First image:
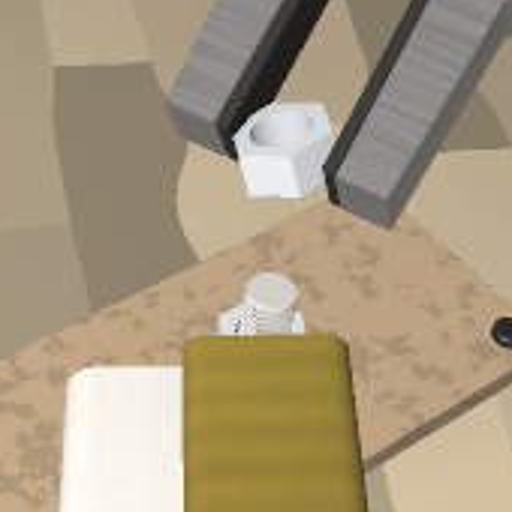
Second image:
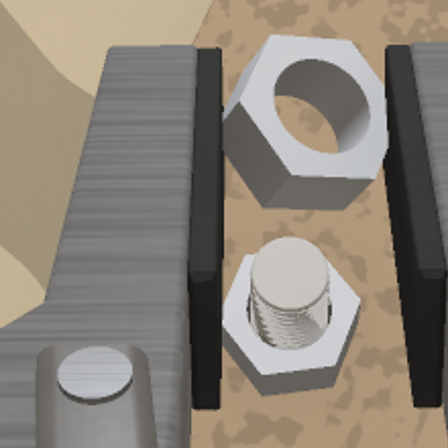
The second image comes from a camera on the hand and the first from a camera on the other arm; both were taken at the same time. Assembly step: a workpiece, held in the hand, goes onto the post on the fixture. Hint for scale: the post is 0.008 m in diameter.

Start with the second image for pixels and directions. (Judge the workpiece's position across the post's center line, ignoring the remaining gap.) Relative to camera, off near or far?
Far
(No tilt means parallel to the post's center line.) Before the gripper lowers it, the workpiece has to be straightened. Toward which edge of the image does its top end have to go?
Left
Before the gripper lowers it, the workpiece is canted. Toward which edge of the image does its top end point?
Right
